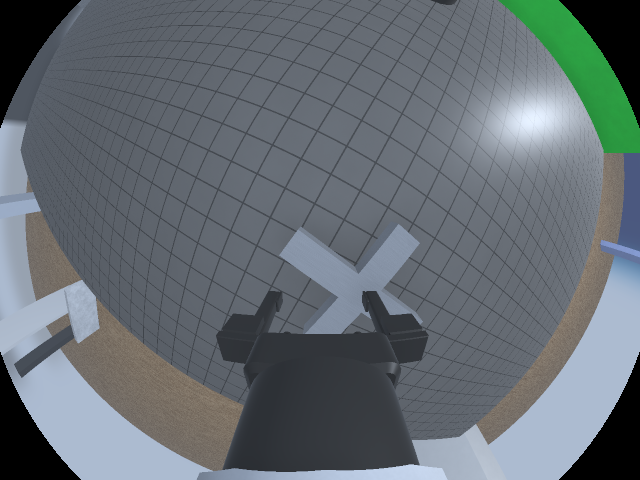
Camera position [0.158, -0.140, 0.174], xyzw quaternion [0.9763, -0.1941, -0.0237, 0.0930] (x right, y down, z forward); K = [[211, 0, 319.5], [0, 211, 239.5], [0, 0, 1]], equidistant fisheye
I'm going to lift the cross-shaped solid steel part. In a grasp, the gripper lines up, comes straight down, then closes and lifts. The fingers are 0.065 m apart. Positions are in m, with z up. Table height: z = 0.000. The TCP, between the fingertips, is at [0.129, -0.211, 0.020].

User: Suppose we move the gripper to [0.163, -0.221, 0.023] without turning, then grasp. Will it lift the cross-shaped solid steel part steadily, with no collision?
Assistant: No

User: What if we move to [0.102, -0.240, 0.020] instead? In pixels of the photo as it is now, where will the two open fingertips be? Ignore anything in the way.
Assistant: [270, 331] and [343, 333]

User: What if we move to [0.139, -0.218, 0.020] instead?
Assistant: [297, 299] and [375, 298]

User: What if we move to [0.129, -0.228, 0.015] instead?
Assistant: [291, 310] and [366, 309]

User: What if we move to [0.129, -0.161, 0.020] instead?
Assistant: [255, 240] and [340, 240]
